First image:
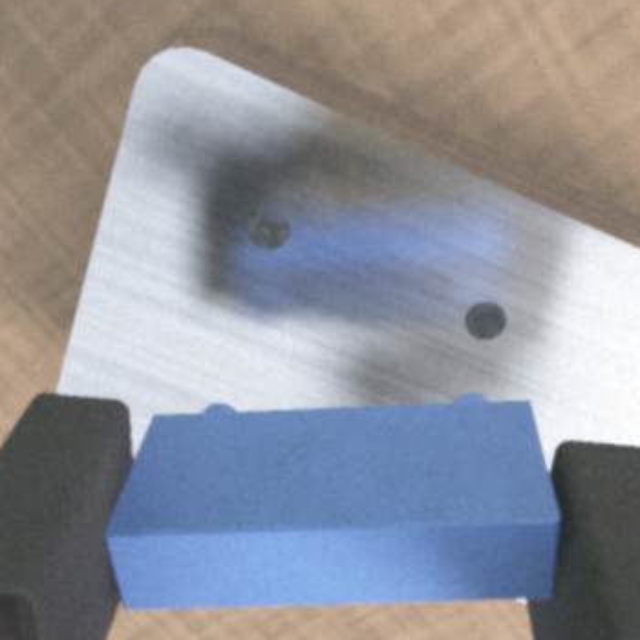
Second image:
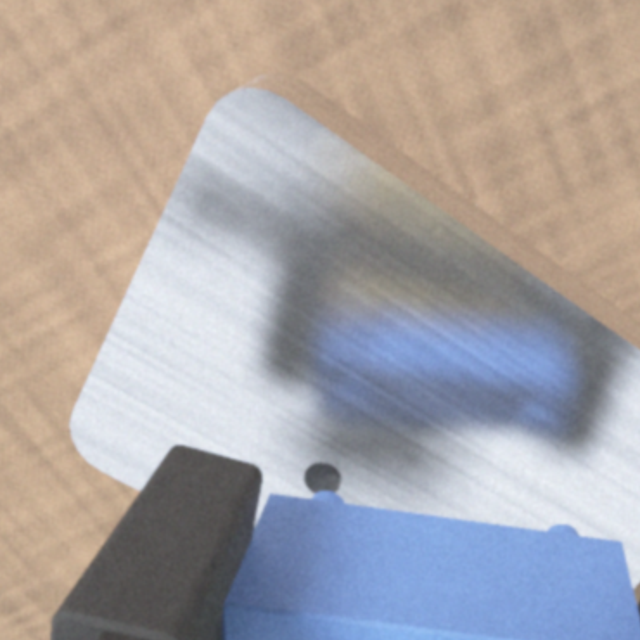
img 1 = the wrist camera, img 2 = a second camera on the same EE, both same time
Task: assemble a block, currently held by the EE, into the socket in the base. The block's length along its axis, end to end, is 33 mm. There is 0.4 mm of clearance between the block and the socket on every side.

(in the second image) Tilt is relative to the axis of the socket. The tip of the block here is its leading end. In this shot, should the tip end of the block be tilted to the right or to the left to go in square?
It should be tilted to the left.
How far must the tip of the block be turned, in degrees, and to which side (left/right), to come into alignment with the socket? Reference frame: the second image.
2 degrees, left
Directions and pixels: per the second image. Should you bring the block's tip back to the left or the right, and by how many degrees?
The left, 2°
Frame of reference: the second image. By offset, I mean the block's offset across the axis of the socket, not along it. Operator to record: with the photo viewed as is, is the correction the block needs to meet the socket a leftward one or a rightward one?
Leftward
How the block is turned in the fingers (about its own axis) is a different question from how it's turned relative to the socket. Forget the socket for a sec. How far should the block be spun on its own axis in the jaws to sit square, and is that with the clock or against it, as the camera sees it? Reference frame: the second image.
8 degrees with the clock
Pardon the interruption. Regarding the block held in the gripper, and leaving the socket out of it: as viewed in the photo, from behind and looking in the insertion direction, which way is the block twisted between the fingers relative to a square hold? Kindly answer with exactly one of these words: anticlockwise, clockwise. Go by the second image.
anticlockwise
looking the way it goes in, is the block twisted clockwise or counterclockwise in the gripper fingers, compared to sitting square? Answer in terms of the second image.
counterclockwise
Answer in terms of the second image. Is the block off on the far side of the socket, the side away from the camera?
No
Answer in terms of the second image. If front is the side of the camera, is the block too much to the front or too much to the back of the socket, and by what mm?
Too much to the front, 11.8 mm.
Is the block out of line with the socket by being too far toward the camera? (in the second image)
Yes
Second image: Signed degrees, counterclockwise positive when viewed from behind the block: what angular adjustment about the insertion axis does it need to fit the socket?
-26
